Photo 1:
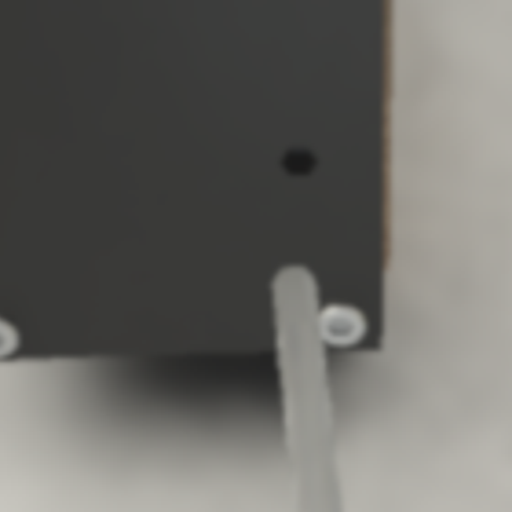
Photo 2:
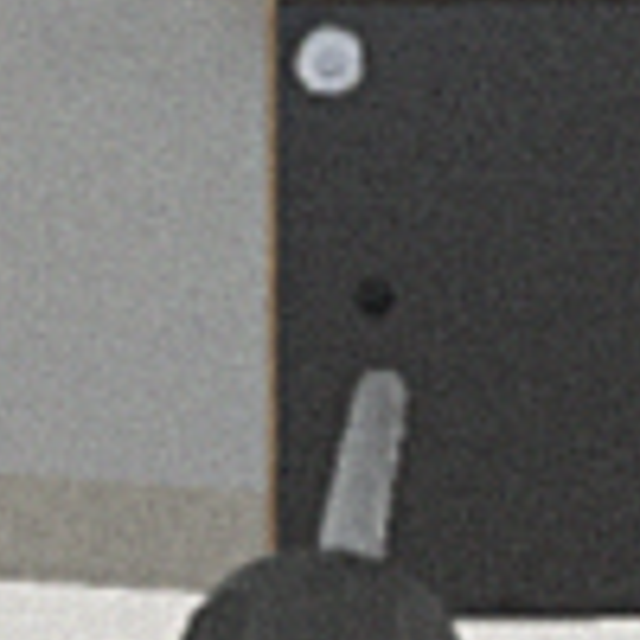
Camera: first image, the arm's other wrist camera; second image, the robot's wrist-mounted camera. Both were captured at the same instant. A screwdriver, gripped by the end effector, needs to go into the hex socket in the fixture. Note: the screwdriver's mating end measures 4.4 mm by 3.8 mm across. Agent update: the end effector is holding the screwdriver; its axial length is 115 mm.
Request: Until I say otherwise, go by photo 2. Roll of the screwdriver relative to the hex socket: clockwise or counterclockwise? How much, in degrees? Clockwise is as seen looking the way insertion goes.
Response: Can't tell exactly from this view: somewhere between 15° clockwise and 14° counterclockwise. I'd look again from closer, or from another side.
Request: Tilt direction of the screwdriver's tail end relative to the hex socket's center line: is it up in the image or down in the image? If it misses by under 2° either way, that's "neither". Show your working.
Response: Tip at (381,390)
50 mm back along its center line: (342,582)
If it were straight, that would be at (404,578)
The difference has a component of 4.2 px down in the image
At about 13.15 px/mm, that's 4.2 / 13.15 = 0.3 mm
Its tail end leans asin(0.3 / 50) = 0° that way
So: neither
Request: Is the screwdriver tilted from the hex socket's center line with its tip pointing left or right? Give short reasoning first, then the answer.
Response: Tip at (381,390)
50 mm back along its center line: (342,582)
If it were straight, that would be at (404,578)
The difference has a component of 62.1 px left
At about 14.26 px/mm, that's 62.1 / 14.26 = 4.4 mm
Its tail end leans asin(4.4 / 50) = 5° that way, so its tip points right
So: right
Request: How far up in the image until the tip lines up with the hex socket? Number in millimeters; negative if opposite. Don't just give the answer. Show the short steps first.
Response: Tip at (381,390), hex socket at (374,296)
Gap along the axis ≈ 27.5 mm
Pushed straight in, it lands at (373,318)
Its miss has a component of 22.0 px down in the image
Scale that way ≈ 9.41 px/mm
Offset = 22.0 / 9.41 = 2.3 mm
So: 2.3
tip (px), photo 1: (293,280)
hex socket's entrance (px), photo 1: (299,162)
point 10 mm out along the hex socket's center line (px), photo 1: (297,207)
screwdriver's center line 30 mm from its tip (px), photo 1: (314,469)
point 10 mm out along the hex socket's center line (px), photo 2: (377,319)
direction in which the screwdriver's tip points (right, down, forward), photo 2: [0.09, -0.04, 1.00]
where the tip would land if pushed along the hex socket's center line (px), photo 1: (299,146)
